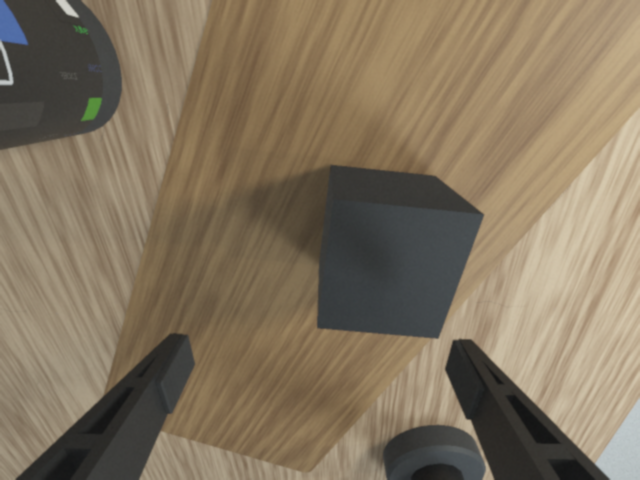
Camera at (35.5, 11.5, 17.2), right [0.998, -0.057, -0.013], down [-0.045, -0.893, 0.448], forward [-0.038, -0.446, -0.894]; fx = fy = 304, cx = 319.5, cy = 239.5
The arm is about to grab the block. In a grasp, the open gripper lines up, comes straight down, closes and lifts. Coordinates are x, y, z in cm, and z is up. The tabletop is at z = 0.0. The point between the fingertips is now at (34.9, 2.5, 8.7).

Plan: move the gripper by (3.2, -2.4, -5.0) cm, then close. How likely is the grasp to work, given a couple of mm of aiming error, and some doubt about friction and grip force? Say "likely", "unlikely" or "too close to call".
too close to call

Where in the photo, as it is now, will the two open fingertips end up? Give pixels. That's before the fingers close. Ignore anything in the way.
(293, 310) and (467, 314)

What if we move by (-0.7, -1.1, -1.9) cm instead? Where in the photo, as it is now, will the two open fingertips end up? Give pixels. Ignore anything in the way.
(199, 335) and (414, 339)

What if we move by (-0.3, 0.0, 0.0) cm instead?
(183, 349) and (438, 354)

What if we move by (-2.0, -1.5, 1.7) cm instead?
(128, 419) and (402, 425)

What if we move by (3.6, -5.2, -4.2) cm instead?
(303, 357) and (473, 360)

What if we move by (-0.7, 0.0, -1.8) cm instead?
(192, 318) and (417, 322)

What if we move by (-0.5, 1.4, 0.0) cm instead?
(169, 322) and (438, 327)
